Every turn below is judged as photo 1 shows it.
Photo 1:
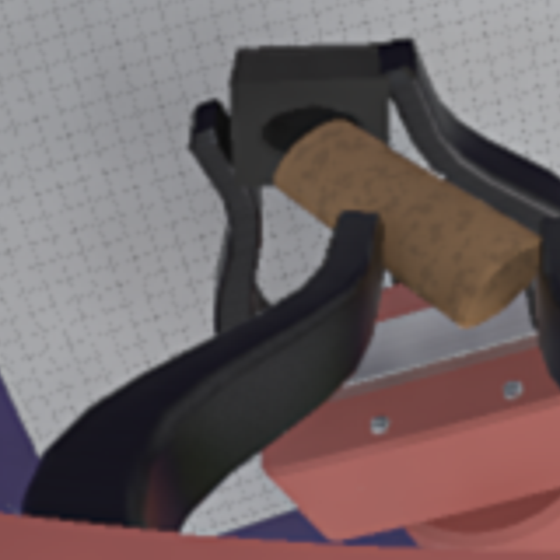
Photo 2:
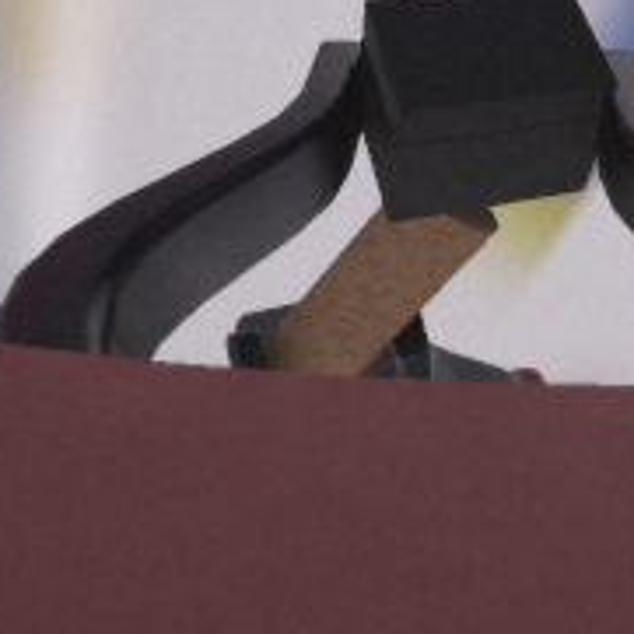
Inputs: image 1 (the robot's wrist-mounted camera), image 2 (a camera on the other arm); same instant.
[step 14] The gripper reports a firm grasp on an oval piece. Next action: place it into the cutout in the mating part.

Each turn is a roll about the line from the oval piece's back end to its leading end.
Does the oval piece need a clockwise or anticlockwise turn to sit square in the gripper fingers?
Clockwise
